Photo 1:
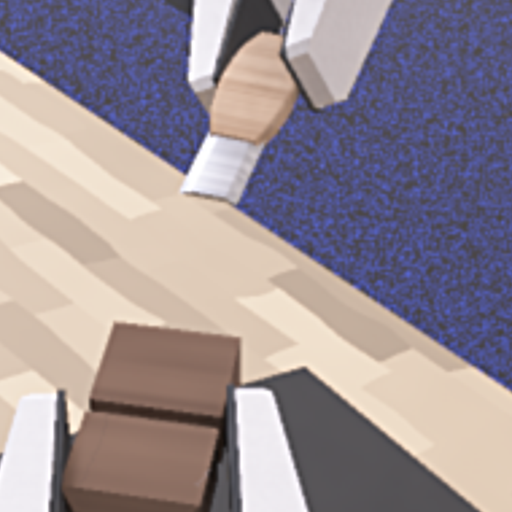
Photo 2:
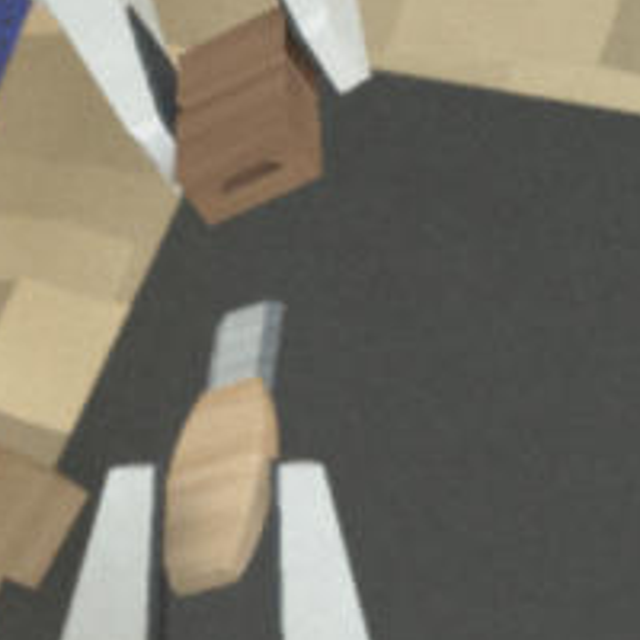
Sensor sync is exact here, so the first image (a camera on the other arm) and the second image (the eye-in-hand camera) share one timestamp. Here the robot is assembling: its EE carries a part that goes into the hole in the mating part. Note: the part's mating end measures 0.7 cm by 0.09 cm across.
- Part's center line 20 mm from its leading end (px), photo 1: (256, 93)

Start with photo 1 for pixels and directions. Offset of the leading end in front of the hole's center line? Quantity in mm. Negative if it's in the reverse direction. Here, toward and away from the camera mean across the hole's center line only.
+1.9

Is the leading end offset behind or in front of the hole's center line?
In front
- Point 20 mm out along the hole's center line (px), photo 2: (248, 307)
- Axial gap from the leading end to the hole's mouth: 23.2 mm
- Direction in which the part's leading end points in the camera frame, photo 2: [0.10, -0.74, 0.66]

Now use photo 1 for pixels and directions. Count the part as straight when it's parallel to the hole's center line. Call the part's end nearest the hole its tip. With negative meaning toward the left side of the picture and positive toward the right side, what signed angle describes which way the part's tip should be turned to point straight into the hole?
+7°

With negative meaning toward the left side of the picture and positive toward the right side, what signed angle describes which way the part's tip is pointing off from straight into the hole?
-7°

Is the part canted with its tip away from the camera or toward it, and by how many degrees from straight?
Tip away from the camera, 3°

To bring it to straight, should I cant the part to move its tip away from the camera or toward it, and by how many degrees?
Tip toward the camera, 3°
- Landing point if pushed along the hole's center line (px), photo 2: (247, 157)
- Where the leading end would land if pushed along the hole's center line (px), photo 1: (166, 337)
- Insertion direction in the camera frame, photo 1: [-0.20, 0.71, -0.68]

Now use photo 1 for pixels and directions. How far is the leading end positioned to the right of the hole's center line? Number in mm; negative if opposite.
-1.7

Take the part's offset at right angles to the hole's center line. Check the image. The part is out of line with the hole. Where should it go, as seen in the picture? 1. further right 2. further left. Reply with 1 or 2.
1
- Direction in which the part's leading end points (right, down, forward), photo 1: [-0.32, 0.71, -0.63]
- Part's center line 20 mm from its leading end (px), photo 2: (221, 476)
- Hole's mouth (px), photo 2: (247, 176)
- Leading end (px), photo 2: (248, 311)
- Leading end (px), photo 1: (207, 196)
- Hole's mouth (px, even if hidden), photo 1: (178, 353)

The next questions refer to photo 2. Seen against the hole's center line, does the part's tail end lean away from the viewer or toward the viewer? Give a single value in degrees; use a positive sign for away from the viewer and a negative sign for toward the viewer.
+2

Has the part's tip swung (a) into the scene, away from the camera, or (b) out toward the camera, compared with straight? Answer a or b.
b
